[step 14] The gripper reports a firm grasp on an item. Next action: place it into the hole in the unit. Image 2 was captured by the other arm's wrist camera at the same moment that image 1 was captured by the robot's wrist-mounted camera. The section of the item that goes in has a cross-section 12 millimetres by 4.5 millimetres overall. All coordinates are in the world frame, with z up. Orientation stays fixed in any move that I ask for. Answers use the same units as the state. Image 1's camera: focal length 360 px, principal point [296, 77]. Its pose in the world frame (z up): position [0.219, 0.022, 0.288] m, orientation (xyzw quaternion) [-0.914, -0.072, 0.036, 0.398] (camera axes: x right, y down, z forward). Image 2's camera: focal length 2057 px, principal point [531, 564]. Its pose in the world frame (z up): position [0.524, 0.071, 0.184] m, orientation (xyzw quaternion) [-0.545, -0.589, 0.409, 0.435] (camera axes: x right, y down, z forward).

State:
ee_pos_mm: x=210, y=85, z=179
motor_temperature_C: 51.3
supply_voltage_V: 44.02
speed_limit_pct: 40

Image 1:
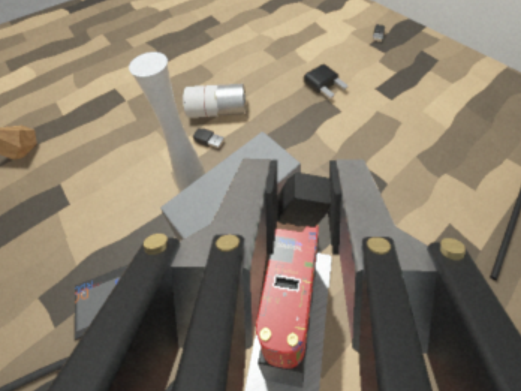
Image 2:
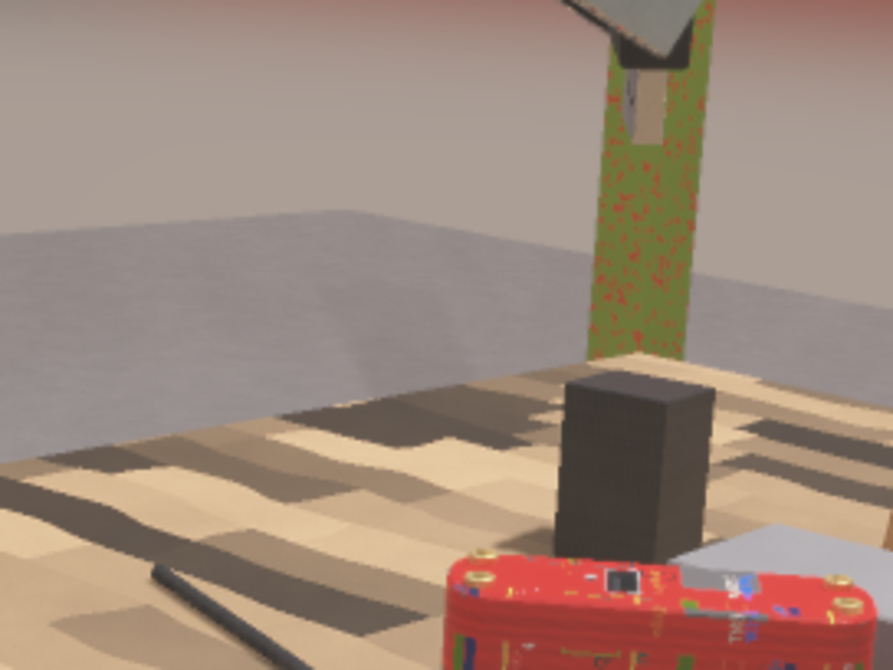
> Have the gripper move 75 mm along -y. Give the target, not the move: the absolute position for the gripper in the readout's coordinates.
x=210, y=10, z=179

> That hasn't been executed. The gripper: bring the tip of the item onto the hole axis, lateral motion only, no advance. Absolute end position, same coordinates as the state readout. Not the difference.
x=207, y=88, z=179
